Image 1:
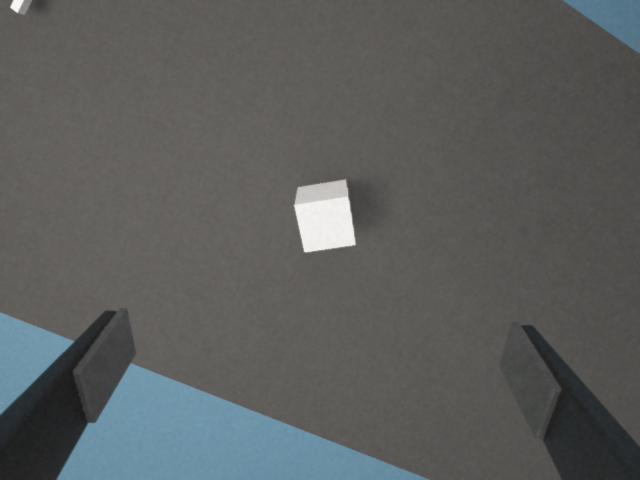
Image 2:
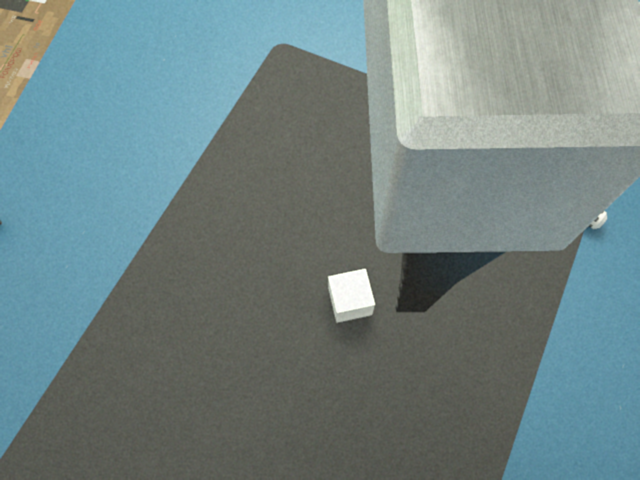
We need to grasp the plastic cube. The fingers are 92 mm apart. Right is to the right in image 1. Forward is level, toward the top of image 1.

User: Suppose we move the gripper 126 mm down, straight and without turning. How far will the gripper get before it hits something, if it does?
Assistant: All the way
